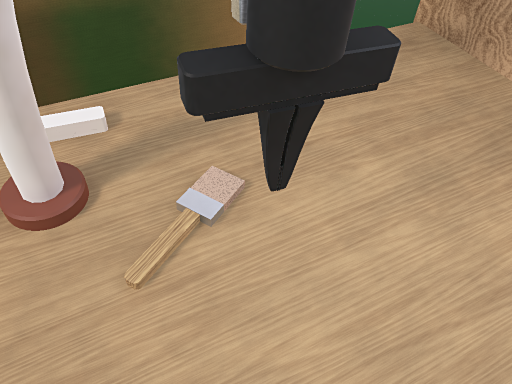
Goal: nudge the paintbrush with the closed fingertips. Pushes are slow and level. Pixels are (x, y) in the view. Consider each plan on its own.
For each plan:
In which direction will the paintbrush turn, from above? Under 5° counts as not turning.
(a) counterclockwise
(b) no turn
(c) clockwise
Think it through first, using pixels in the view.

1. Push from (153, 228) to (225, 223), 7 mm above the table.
Center of mass: (194, 213)
Looking along the push, its line passes 17 mm right of the center of mass.
Pushing on the right turns it counterclockwise.
Answer: a

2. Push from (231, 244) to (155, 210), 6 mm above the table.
Center of mass: (194, 213)
Looking along the push, its line passes 17 mm left of the center of mass.
Pushing on the left turns it clockwise.
Answer: c

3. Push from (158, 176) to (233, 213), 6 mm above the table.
Center of mass: (194, 213)
Looking along the push, its line passes 24 mm left of the center of mass.
Pushing on the left turns it clockwise.
Answer: c

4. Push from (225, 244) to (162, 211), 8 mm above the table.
Center of mass: (194, 213)
Looking along the push, its line passes 18 mm left of the center of mass.
Pushing on the left turns it clockwise.
Answer: c

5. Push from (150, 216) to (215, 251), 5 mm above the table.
Center of mass: (194, 213)
Looking along the push, its line passes 28 mm right of the center of mass.
Pushing on the right turns it counterclockwise.
Answer: a
